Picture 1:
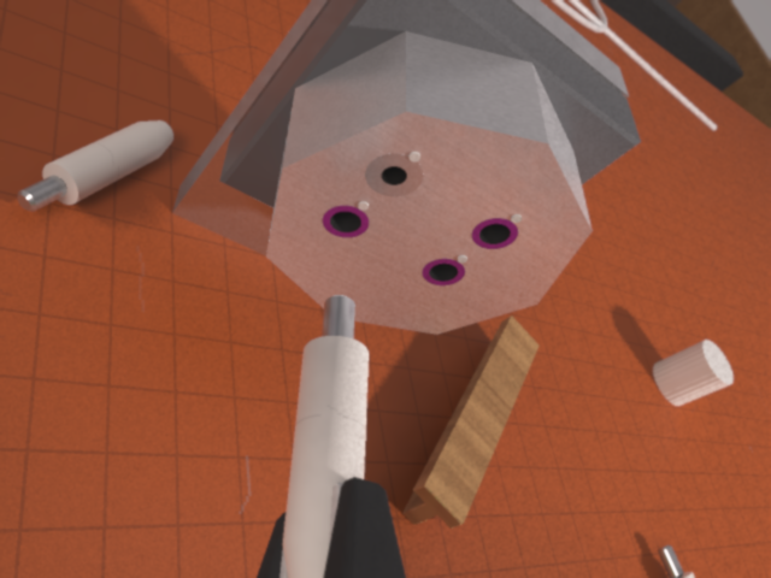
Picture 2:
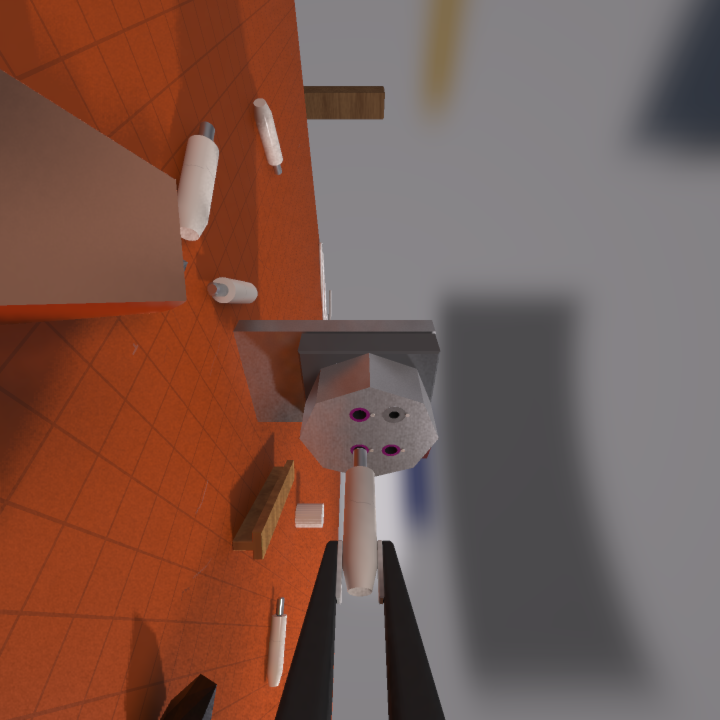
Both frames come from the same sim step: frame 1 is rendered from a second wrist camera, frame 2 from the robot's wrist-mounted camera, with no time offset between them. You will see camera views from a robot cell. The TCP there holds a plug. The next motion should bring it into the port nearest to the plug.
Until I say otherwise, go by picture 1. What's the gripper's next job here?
It's lined up and straight, so guide it straight in.
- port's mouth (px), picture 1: [345, 222]
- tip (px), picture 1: [339, 301]
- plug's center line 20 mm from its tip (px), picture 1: [332, 401]
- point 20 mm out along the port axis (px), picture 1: [339, 303]
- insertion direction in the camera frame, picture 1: [0.02, -0.79, 0.61]
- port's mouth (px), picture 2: [359, 414]
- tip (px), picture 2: [360, 450]
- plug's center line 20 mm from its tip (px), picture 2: [360, 496]
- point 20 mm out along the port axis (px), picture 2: [359, 451]
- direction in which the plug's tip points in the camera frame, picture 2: [0.00, -0.62, 0.79]
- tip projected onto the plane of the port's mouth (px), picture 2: [360, 414]
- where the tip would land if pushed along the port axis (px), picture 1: [345, 221]
